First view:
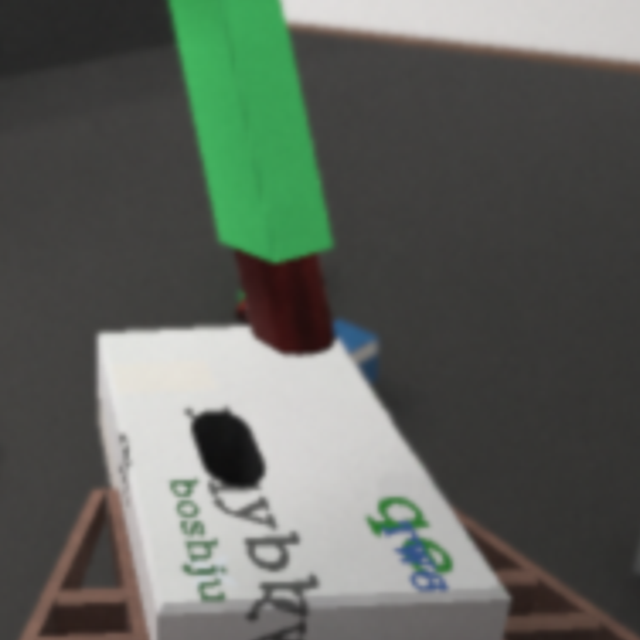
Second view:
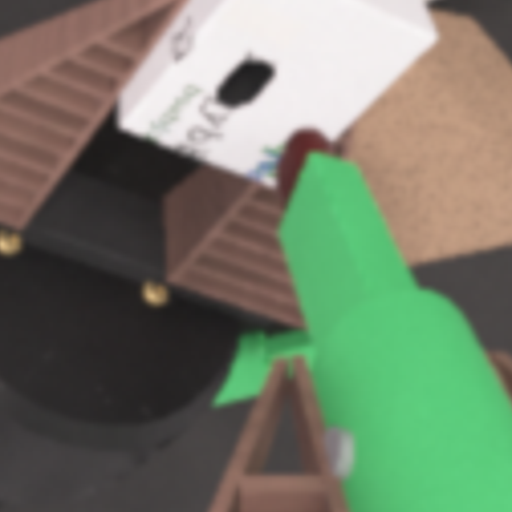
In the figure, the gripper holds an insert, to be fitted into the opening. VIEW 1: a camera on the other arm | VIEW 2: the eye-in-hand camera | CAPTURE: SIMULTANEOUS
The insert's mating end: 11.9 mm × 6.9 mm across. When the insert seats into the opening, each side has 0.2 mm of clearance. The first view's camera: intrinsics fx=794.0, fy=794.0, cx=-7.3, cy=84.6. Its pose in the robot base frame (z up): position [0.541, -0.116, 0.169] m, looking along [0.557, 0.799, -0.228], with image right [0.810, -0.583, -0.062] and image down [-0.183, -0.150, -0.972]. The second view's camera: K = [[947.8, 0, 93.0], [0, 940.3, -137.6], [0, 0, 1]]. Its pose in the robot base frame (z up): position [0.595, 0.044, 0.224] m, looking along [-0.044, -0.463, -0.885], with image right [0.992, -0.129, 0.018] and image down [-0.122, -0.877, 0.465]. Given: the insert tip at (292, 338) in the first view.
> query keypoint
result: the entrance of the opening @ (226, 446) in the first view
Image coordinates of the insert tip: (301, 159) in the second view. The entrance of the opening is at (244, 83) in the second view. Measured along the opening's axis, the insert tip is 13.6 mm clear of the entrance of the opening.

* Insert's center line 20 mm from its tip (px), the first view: (257, 168)
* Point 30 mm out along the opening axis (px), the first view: (238, 221)
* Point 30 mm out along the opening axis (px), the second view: (269, 243)
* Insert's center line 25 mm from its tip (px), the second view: (341, 261)
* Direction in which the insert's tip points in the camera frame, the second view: [0.01, -0.22, 0.98]
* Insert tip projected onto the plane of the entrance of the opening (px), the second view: (287, 93)
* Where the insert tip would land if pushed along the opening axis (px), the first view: (285, 433)

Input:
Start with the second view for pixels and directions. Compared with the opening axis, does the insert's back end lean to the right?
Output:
Yes

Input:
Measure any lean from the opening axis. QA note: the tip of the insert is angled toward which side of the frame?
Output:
Left

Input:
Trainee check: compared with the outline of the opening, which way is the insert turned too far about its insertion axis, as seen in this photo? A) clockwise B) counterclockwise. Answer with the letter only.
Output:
B

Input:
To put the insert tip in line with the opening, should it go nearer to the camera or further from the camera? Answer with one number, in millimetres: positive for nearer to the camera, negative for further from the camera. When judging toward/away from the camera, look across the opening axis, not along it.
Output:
4

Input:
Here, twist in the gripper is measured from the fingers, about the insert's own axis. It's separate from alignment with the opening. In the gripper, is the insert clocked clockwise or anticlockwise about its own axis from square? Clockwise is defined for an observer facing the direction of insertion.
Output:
Clockwise

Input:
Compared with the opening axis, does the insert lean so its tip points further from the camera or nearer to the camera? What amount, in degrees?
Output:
20° further

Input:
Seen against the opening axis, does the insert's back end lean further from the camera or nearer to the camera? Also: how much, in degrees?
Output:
20° nearer

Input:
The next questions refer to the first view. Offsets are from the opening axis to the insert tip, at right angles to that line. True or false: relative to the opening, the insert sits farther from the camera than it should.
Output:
True

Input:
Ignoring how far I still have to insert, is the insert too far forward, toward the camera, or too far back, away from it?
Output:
It's too far back.
